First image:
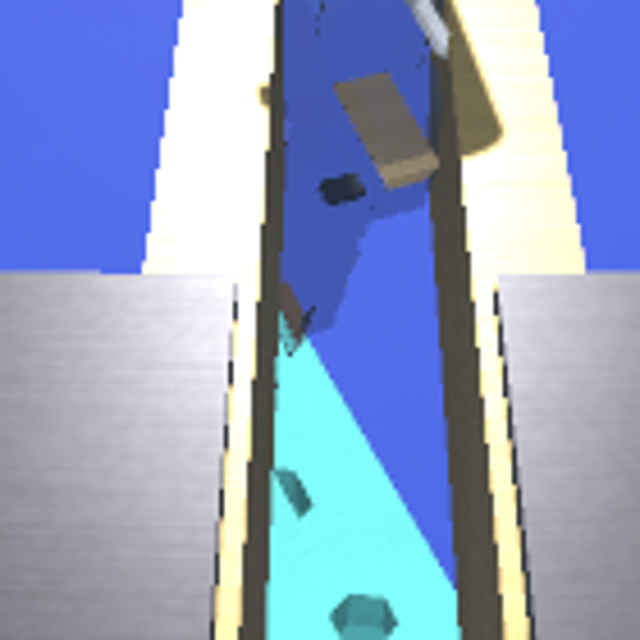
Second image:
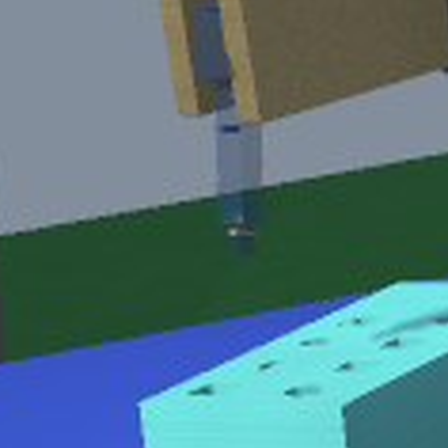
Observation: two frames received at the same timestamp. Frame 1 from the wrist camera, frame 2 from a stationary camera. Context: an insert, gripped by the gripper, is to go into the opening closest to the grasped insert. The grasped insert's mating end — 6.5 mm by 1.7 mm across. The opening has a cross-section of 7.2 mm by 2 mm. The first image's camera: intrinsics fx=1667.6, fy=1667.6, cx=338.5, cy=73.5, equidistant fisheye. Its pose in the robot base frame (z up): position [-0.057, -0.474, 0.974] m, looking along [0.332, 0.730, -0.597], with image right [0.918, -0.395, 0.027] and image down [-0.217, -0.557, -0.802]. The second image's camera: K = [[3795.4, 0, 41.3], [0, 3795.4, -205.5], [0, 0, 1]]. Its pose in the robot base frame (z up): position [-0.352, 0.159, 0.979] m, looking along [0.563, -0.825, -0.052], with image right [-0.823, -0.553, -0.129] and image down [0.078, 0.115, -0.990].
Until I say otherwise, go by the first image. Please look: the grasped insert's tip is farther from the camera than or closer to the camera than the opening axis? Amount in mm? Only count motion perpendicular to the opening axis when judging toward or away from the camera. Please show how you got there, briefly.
The first image: bottom at (283, 329), opening at (294, 490)
The second image: bottom at (242, 256), opening at (267, 365)
Let g be the gap along the axis, d the offset away from the first image's camera, and s the offset to the right in the first image
s ≈ -1.2 mm
In the first image it looks 14.7 mm out along the axis: 0.63 g + 0.78 d = 14.7
In the second image it looks 18.4 mm out along the axis: 0.98 g - 0.12 d + 0.17 s = 18.4
Solving: g = 19.4 mm, d = 3.2 mm
Final answer: farther, 3.2 mm
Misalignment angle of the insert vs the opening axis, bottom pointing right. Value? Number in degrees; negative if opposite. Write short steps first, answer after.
Bottom at (283, 329)
30 mm back along its center line: (343, 130)
If it were straight, that would be at (285, 64)
The difference has a component of 58.0 px right
At about 12.75 px/mm, that's 58.0 / 12.75 = 4.5 mm
Its top leans asin(4.5 / 30) = 9° that way, so its bottom points left
Final answer: -9
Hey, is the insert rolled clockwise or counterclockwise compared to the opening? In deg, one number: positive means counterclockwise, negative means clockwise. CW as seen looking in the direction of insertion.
3
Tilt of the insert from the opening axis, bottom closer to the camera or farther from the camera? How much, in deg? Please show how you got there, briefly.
If it were straight, the insert would be seen about 45° from end-on
It's seen about 32° from end-on
Its top leans 45 - 32 = 13° closer to the camera, so its bottom points farther from the camera
Final answer: farther, 13°
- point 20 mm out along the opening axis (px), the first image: (296, 350)
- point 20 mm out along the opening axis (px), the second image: (252, 248)
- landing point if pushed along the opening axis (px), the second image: (257, 370)
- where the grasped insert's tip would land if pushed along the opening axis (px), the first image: (282, 465)
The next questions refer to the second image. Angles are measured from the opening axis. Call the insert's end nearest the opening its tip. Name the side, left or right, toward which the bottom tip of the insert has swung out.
left
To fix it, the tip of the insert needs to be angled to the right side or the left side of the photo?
It needs to be angled to the right side.
